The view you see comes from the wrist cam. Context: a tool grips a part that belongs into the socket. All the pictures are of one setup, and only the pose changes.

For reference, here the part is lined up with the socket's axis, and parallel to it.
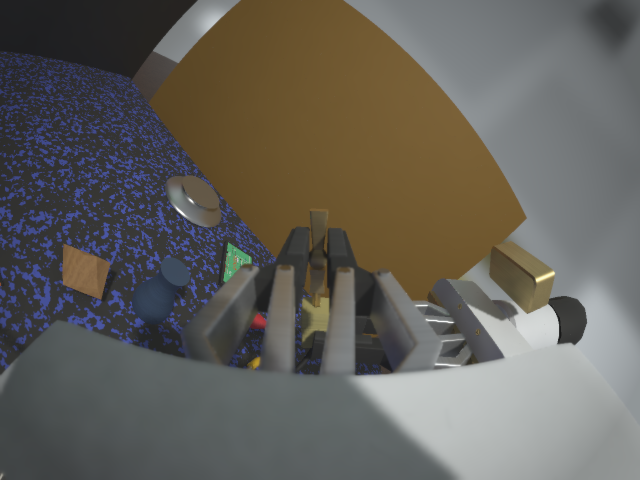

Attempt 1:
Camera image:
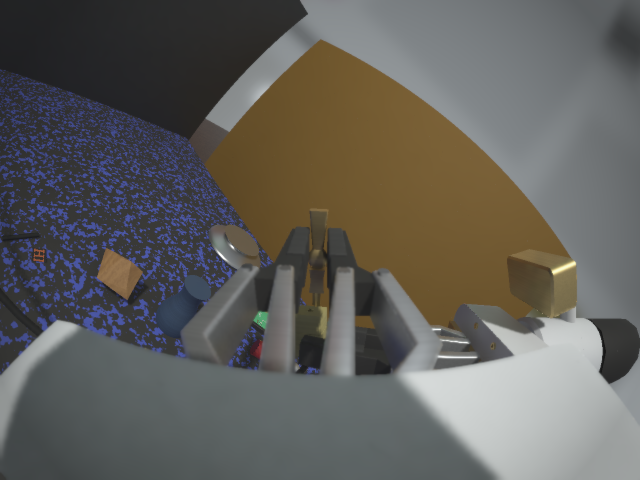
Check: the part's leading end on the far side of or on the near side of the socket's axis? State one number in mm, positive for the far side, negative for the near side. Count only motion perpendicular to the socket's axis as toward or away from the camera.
2
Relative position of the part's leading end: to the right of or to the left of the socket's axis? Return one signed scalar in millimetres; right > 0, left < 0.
4
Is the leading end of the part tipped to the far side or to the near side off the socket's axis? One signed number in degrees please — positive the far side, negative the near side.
17
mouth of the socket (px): [309, 310]
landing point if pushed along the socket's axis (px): [316, 309]

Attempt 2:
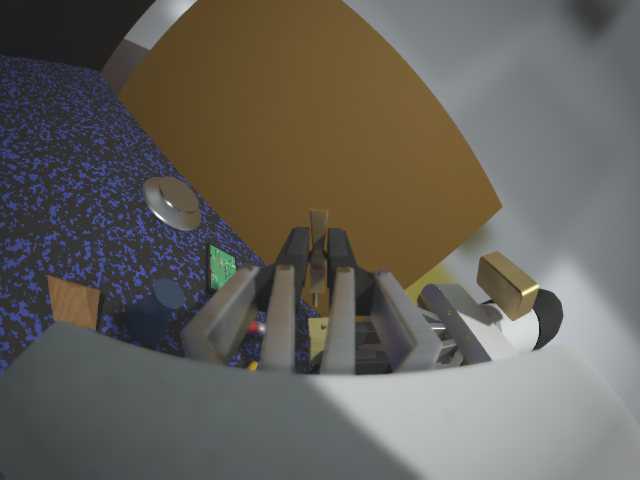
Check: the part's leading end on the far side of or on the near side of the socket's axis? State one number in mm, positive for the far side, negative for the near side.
3
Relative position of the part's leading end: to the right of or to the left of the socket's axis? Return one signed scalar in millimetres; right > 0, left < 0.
-5
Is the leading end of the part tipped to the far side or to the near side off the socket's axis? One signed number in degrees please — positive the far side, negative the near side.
-4
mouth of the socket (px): [322, 326]
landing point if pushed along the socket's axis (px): [315, 323]

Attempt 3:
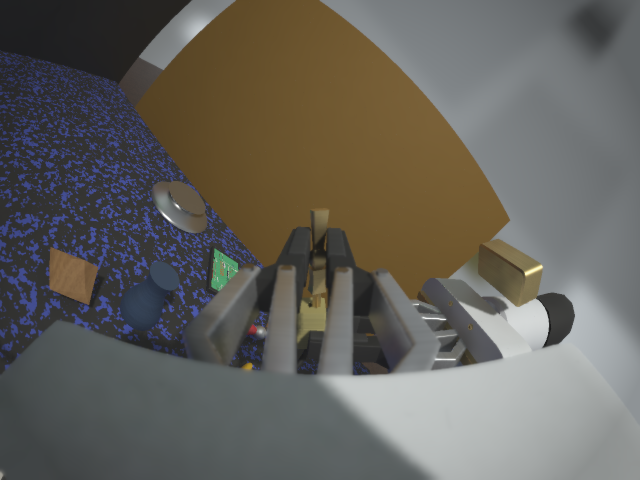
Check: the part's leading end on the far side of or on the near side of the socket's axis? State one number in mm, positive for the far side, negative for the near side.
-1
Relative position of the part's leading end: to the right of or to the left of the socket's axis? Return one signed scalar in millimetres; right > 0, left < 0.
4
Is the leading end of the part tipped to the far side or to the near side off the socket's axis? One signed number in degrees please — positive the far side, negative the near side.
0
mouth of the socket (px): [310, 305]
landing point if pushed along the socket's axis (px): [316, 306]

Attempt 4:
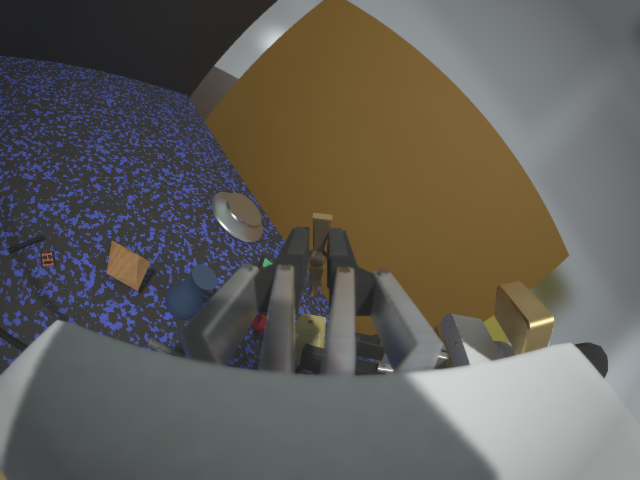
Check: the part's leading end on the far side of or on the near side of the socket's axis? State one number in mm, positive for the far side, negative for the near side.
1
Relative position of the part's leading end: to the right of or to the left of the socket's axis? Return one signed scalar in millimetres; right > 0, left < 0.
1
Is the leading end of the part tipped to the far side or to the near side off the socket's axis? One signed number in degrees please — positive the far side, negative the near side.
21
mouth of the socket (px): [310, 321]
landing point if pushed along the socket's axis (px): [312, 320]
